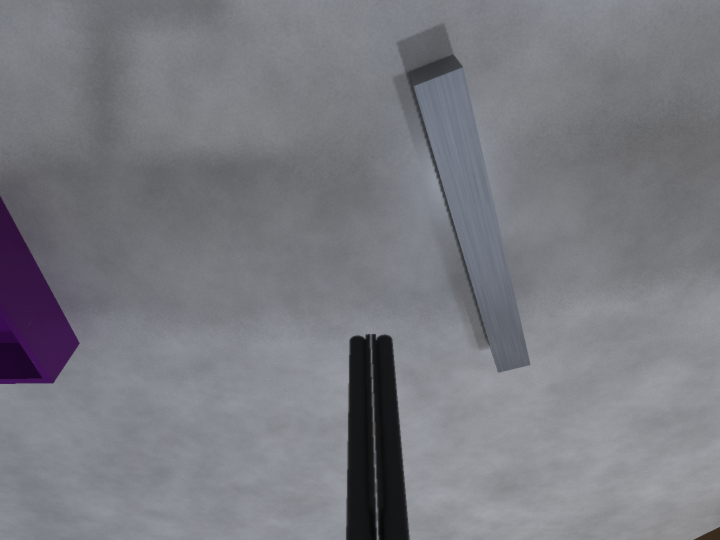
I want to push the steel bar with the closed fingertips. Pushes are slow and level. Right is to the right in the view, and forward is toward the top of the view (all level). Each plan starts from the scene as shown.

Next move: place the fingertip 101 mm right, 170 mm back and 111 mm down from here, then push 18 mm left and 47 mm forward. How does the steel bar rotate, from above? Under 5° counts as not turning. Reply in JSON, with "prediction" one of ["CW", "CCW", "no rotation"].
{"prediction": "no rotation"}

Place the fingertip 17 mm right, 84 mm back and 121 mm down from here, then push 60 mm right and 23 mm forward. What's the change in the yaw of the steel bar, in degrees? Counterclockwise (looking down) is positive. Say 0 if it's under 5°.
20

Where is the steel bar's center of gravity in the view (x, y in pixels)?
[480, 243]

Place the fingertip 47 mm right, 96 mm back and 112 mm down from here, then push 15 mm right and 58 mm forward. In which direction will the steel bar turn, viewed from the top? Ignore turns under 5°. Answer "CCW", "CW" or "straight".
CCW

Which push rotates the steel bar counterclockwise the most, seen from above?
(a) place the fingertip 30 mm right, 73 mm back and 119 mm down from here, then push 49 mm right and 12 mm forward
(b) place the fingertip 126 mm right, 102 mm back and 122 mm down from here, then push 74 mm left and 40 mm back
(a)

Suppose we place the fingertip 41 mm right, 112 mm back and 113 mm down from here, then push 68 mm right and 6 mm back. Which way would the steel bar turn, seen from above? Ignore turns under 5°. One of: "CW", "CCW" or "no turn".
CCW

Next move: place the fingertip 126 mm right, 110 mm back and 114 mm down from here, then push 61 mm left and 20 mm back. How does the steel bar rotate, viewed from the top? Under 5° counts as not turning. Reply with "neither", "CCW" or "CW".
CW

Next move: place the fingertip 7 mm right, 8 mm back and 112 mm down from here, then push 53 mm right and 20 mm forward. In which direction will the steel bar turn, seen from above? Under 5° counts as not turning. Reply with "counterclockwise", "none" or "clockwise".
clockwise

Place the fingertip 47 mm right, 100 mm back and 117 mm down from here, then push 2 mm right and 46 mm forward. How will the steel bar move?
It slides along with almost no turn.
